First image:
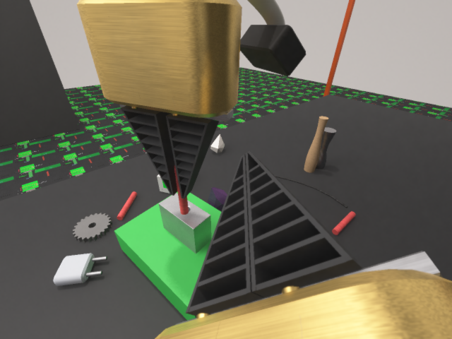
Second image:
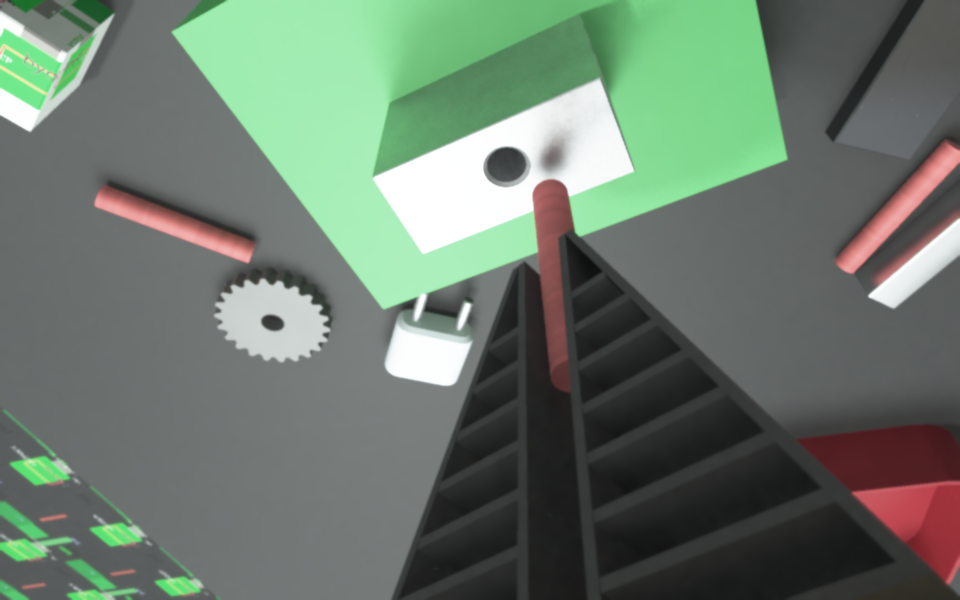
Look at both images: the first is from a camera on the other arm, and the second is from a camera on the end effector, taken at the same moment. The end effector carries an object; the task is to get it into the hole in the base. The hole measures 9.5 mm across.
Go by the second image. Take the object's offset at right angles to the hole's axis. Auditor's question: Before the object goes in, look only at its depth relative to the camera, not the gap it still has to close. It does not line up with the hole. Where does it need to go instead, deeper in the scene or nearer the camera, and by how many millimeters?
Nearer the camera, 5.1 mm
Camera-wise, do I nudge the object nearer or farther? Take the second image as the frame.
nearer
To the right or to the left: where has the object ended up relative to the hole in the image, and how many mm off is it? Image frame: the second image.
To the right, 9.5 mm
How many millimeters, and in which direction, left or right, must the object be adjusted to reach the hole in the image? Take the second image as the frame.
9.5 mm, left
